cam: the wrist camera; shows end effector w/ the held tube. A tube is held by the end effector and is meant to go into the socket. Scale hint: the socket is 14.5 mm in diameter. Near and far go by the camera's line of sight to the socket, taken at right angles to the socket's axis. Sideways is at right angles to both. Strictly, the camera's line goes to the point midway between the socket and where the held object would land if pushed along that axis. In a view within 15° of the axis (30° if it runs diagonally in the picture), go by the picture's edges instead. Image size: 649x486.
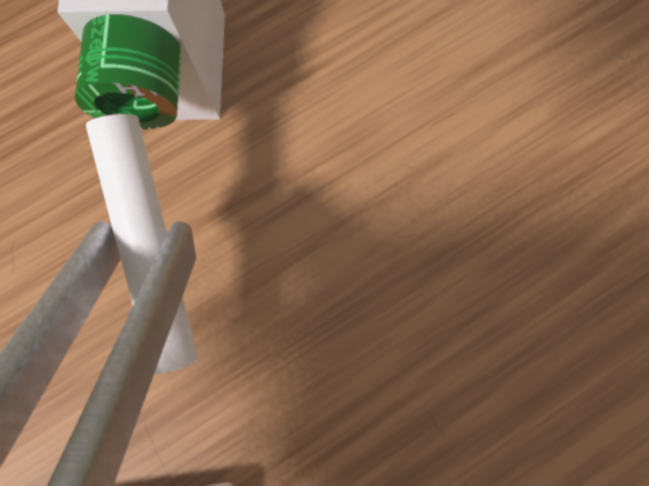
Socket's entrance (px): [127, 108]
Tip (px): [112, 121]
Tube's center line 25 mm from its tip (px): [139, 228]
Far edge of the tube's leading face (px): [110, 127]
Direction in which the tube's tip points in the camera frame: [-0.22, -0.97, -0.07]
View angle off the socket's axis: 64 degrees
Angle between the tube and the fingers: 61 degrees
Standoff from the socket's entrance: 4.7 mm
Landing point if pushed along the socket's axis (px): [114, 102]
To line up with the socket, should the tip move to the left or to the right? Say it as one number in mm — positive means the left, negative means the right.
-2.9
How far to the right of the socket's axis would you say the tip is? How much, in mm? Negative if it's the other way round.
-2.9
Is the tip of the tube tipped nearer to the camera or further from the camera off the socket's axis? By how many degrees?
11 degrees nearer
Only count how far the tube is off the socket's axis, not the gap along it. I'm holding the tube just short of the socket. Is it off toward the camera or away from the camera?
It's off toward the camera.
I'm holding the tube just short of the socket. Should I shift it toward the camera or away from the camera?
I should shift it away from the camera.
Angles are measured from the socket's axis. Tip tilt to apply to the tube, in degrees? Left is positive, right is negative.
-19°
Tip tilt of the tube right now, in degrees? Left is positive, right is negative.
+19°
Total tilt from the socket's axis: 21 degrees
